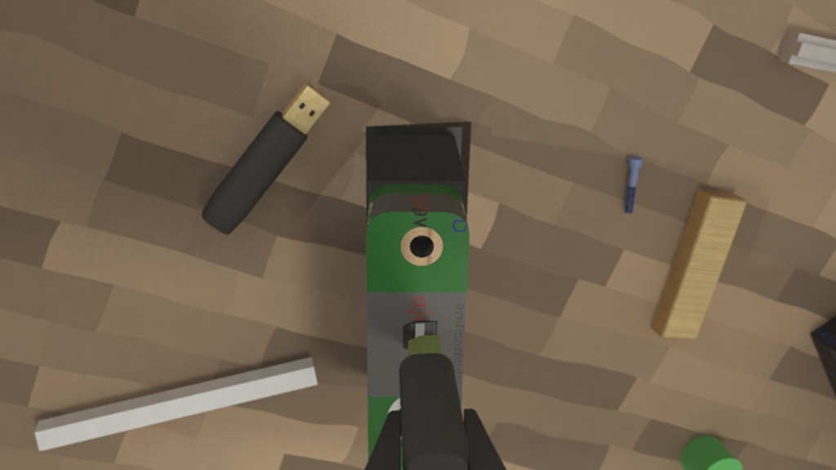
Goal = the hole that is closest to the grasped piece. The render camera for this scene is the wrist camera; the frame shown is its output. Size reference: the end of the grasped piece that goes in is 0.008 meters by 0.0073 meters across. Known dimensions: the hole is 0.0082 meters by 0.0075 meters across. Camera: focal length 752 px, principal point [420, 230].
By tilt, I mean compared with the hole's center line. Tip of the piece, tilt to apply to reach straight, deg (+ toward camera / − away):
5.1°
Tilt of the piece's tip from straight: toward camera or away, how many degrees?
Away, 5.1°
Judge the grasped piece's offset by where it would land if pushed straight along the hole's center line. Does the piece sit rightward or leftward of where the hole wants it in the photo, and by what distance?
Rightward, 1 mm
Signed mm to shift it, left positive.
1 mm
